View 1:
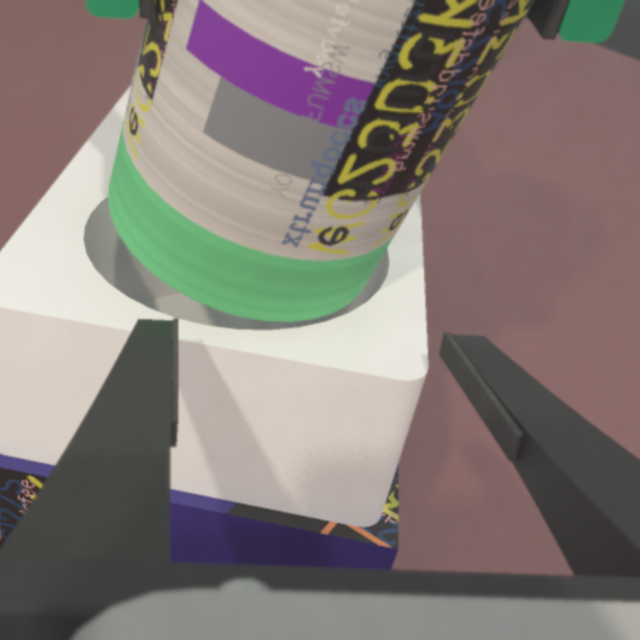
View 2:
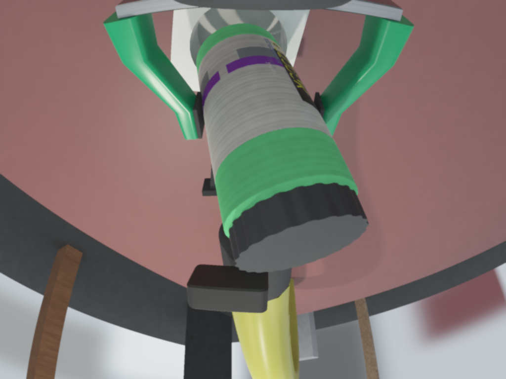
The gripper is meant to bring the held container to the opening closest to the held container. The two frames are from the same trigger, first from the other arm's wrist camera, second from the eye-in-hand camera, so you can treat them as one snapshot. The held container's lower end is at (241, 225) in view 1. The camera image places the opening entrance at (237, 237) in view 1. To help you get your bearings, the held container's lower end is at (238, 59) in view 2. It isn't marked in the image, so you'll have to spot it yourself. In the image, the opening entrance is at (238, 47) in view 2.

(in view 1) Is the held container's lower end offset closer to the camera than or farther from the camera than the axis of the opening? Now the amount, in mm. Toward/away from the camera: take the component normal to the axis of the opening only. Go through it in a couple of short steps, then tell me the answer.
View 1: leading end at (241, 225), opening at (237, 237)
View 2: leading end at (238, 59), opening at (238, 47)
Let g be the gap along the axis, d the offset away from view 1's camera, and s the offset to the right in view 1
s ≈ 0.5 mm
In view 1 it looks 2.4 mm out along the axis: 0.86 g + 0.51 d = 2.4
In view 2 it looks 8.5 mm out along the axis: 0.32 g - 0.95 d = 8.5
Solving: g = 6.7 mm, d = -6.7 mm
Answer: Closer, 6.7 mm
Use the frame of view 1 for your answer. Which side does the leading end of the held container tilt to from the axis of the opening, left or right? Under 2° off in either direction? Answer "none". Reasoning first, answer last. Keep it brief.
Leading end at (241, 225)
30 mm back along its center line: (292, 97)
If it were straight, that would be at (258, 79)
The difference has a component of 35.6 px right
At about 5.67 px/mm, that's 35.6 / 5.67 = 6.3 mm
Its rear end leans asin(6.3 / 30) = 12° that way, so its leading end points left
Answer: Left
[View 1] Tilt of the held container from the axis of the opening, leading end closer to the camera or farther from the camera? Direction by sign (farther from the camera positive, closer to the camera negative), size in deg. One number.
9
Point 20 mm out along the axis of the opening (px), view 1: (246, 150)
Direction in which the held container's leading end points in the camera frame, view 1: [-0.27, 0.65, 0.71]
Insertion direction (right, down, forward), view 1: [-0.07, 0.80, 0.60]
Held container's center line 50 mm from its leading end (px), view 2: (255, 107)
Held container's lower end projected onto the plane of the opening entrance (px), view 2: (238, 56)
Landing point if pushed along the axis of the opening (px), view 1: (237, 254)
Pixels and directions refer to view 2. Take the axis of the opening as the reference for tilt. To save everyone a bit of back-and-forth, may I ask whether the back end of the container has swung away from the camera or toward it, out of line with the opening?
Away
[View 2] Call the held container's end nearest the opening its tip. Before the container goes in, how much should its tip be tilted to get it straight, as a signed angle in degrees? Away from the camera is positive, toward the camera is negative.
+9°
